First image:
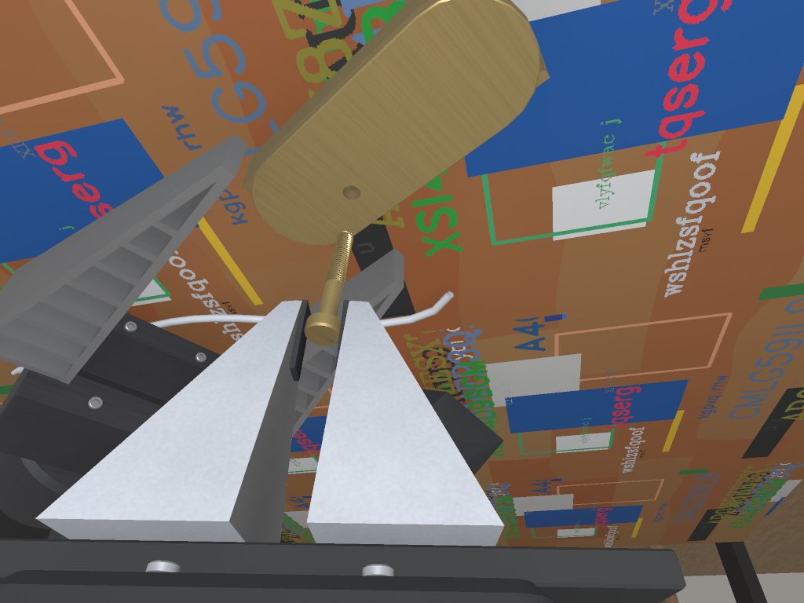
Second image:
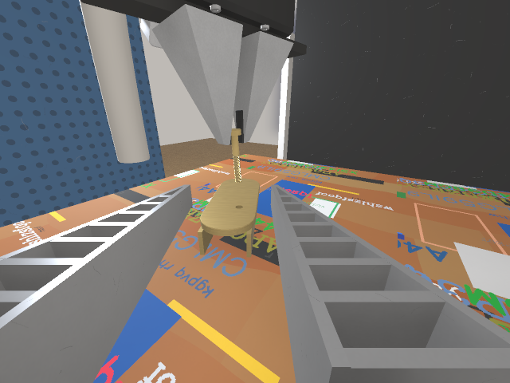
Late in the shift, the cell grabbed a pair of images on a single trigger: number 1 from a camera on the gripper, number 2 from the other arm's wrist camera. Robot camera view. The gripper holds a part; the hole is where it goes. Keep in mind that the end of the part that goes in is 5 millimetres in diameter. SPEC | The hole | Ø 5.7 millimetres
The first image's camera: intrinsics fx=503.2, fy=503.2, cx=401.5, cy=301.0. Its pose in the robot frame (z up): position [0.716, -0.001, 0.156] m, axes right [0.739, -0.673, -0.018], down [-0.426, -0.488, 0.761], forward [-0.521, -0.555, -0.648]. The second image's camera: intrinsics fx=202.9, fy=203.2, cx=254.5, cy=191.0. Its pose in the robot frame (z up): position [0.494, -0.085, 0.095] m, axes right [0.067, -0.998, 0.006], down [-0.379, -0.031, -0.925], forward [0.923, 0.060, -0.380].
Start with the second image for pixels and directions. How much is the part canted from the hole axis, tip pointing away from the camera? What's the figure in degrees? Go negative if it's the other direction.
1
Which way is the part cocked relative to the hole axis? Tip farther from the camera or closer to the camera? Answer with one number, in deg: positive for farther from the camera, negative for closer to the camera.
1
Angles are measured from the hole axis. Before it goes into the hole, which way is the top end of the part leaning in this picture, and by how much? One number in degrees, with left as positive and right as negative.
3°
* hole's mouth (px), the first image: (351,192)
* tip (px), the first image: (345,236)
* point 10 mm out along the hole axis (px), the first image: (349,212)
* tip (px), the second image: (238,181)
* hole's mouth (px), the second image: (239,206)
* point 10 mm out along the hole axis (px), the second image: (238,195)
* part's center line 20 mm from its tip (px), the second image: (236,154)
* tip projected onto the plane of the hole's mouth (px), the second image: (239,207)
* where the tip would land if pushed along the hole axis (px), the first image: (351,192)
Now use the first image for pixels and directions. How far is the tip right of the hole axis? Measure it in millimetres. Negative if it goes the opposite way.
0
